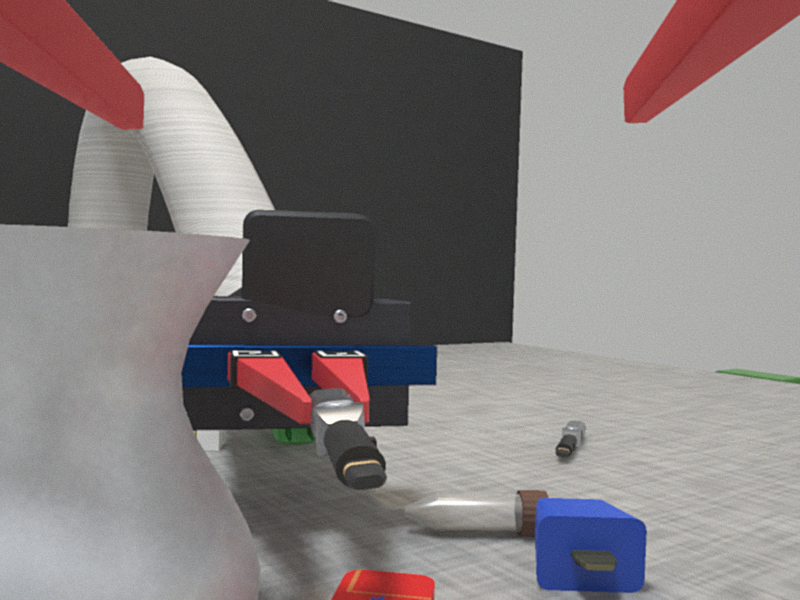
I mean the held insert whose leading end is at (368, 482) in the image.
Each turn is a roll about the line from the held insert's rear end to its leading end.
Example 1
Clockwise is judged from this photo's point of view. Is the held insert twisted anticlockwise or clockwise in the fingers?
anticlockwise
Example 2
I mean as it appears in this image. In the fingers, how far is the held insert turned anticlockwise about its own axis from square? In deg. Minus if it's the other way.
6
